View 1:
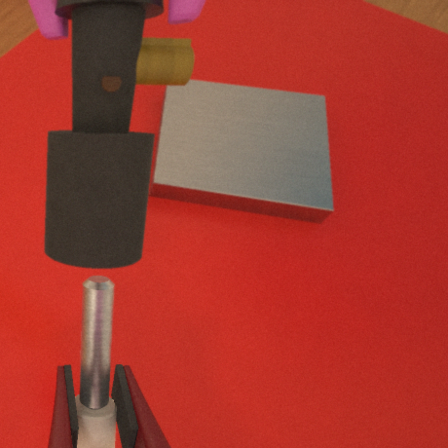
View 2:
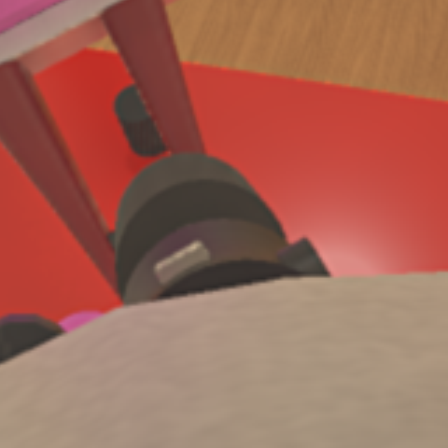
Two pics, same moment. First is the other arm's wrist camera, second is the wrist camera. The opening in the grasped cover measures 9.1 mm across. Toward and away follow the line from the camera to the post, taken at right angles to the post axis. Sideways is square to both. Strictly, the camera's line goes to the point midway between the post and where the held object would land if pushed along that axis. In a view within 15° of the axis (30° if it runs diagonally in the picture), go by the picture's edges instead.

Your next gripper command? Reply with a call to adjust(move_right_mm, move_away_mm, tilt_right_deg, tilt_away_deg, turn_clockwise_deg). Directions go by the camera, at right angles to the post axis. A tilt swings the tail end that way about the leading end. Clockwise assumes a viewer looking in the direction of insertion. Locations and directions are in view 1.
adjust(1.7, 23.5, -2, 1, 0)
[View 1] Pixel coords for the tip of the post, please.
[98, 279]
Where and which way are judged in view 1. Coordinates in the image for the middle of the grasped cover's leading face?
[92, 253]
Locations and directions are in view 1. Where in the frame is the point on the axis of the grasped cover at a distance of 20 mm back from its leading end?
[98, 156]
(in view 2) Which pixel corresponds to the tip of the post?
[212, 348]
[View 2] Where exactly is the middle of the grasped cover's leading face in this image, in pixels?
[188, 225]
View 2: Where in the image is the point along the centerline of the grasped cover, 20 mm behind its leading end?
[200, 257]
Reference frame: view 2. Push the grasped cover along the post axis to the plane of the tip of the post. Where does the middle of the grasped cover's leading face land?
[178, 206]
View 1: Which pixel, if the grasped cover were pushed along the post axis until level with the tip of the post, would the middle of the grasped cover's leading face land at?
[90, 315]
